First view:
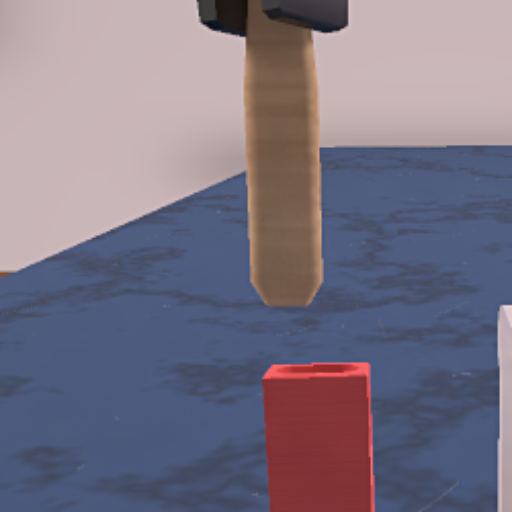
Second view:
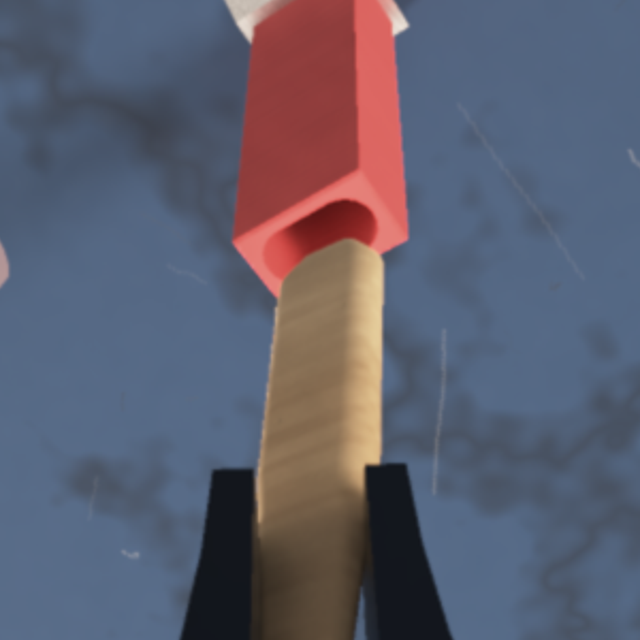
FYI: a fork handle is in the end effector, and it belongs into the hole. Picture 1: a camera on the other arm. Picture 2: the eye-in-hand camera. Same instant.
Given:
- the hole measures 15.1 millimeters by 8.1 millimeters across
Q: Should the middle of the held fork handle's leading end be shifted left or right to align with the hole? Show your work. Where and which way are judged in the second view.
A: Leading end at (331, 258), hole at (319, 241)
Gap along the axis ≈ 12.1 mm
Pushed straight in, it lands at (331, 200)
Its miss has a component of 11.6 px right
Scale that way ≈ 8.38 px/mm
Offset = 11.6 / 8.38 = 1.4 mm
So: Left

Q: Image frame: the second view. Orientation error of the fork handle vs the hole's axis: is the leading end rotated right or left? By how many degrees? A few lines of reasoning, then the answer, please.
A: Leading end at (331, 258)
50 mm back along its center line: (310, 587)
If it were straight, that would be at (331, 591)
The difference has a component of 21.1 px left
At about 11.86 px/mm, that's 21.1 / 11.86 = 1.8 mm
Its back end leans asin(1.8 / 50) = 2° that way, so its leading end points right
So: Right, 2°

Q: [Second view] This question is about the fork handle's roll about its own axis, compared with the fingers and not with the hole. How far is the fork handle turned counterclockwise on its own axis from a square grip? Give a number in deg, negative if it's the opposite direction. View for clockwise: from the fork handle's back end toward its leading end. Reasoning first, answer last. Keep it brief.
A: Across its leading end, its midline runs from (303, 271) to (360, 245)
Square in the fingers, that would run from (299, 258) to (364, 258)
So it's rolled about 28° counterclockwise
So: +28

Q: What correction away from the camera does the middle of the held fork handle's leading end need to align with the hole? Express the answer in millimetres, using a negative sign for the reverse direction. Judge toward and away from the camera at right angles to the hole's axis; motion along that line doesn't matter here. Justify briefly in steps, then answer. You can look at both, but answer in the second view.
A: The second view: leading end at (331, 258), hole at (319, 241)
The first view: leading end at (287, 304), hole at (317, 368)
Let g be the gap along the axis, d the offset away from the second view's camera, and s the offset to the right in the second view
s ≈ 1.4 mm
In the second view it looks 1.8 mm out along the axis: 0.54 g + 0.84 d - 0.01 s = 1.8
In the first view it looks 11.2 mm out along the axis: 0.98 g + 0.14 d + 0.11 s = 11.2
Solving: g = 12.1 mm, d = -5.6 mm
So: +5.6

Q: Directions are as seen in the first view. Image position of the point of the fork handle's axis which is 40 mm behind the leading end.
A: (280, 59)

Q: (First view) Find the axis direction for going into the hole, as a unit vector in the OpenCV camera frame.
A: [0.02, 0.98, 0.20]

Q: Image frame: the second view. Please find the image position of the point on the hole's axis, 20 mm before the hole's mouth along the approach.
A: (318, 342)

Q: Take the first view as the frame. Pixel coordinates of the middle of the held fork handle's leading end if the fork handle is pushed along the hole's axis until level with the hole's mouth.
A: (291, 373)

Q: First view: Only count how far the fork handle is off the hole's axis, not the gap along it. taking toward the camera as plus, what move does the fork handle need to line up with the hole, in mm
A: -3.5 mm
